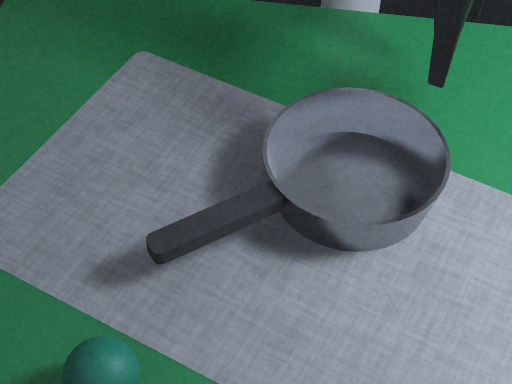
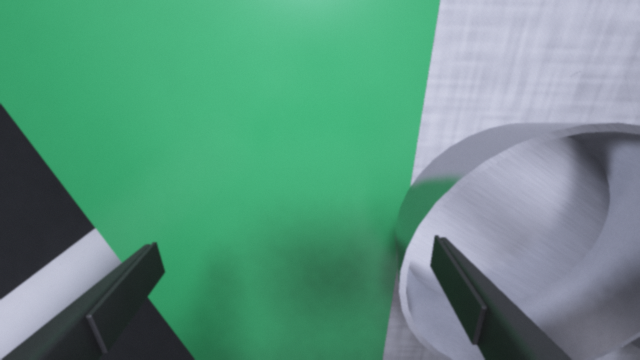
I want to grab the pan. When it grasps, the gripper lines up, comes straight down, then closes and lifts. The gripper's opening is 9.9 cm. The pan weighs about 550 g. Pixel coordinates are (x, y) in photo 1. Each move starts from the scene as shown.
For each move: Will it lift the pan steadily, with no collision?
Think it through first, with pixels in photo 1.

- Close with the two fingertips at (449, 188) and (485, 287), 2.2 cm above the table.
Way in: a finger hits the pan at (447, 169).
Answer: No.

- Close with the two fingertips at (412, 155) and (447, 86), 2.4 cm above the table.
Way in: clear.
The fingers overlap it by 2.2 cm from their tips.
Width at the pads: 1.4 cm
Once gripped, the pads press on it about 25° from head-on.
Weight: about 550 g
Center of mass: (345, 179), 8.0 cm horizontally from the middle of where it's gripped
That's more twist than the pads can resist.
Answer: No.
